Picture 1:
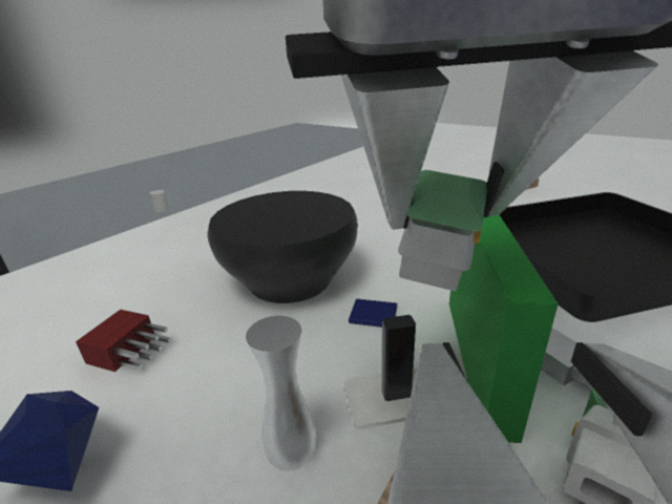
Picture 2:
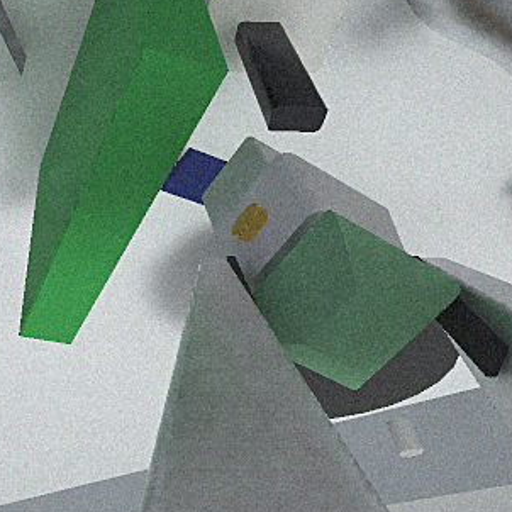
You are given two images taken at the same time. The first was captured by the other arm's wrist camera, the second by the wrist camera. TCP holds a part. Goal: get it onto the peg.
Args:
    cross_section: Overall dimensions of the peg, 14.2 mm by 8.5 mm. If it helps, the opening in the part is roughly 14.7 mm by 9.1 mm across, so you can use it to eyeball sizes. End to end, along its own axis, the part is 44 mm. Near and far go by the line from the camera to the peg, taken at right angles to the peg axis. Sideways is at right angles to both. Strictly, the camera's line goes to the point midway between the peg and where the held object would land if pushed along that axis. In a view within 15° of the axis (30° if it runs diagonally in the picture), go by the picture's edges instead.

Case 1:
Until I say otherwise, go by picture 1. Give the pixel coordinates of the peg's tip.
[398, 321]
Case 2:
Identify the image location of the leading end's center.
[430, 269]
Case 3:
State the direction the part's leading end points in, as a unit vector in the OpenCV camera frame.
[0.01, 0.69, 0.72]
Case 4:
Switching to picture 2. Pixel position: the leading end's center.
[266, 191]
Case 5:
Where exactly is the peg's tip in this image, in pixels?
[297, 119]
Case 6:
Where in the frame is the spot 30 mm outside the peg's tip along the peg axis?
[337, 205]
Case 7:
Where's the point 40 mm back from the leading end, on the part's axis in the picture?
[347, 314]
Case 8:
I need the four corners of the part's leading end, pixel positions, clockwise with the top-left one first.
[248, 133], [334, 183], [282, 243], [198, 198]
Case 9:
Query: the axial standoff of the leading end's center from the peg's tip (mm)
24.7 mm
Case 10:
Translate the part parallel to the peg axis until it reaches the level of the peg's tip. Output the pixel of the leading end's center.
[243, 122]
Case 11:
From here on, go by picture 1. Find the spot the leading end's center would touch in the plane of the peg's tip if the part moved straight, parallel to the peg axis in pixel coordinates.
[426, 315]
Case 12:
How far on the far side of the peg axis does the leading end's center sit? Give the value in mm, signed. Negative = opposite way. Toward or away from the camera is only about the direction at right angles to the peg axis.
6.5
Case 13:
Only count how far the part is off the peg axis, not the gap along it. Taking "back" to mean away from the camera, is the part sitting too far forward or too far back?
too far back
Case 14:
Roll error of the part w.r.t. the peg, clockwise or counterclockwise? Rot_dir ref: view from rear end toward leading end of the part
Clockwise
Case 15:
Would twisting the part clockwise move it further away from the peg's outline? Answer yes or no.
Yes
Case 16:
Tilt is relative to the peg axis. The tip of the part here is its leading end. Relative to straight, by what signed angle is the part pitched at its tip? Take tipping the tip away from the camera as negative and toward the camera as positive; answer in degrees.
-17°
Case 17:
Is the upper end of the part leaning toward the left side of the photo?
No
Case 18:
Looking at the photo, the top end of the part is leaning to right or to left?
right
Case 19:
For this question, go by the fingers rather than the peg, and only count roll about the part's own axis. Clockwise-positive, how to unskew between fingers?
-30°
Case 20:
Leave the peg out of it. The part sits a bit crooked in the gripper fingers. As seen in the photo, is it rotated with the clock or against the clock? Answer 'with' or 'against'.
with
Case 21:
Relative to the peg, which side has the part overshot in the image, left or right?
Right
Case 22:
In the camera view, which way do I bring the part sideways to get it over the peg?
To the left
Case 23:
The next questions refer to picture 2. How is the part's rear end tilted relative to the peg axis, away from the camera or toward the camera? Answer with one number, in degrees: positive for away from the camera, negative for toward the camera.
-16
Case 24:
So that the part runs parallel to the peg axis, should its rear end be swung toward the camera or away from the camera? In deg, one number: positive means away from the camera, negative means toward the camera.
16
